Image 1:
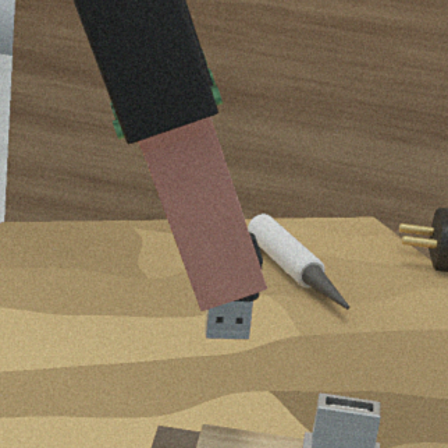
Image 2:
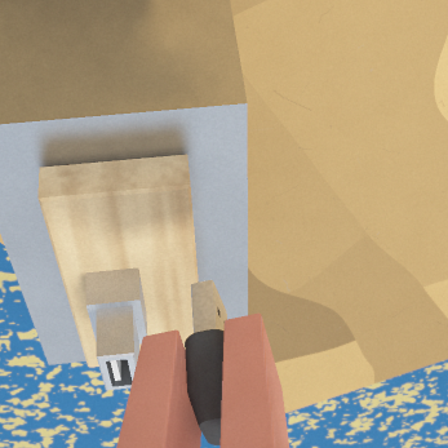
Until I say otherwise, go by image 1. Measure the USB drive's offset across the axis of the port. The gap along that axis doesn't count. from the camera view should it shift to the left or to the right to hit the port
to the right

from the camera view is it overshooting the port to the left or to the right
to the left

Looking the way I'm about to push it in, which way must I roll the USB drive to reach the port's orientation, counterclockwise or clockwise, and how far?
Clockwise, 12.2°.

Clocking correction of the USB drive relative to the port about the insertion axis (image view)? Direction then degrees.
CW 12.2 deg

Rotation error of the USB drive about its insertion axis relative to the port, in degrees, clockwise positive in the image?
-12.2

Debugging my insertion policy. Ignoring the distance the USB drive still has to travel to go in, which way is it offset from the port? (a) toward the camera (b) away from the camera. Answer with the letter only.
b
